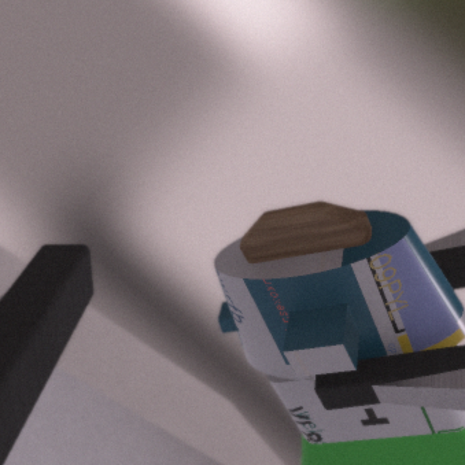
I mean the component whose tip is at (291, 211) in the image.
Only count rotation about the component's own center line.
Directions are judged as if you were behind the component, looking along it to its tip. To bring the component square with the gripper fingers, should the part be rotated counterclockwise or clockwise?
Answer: Clockwise
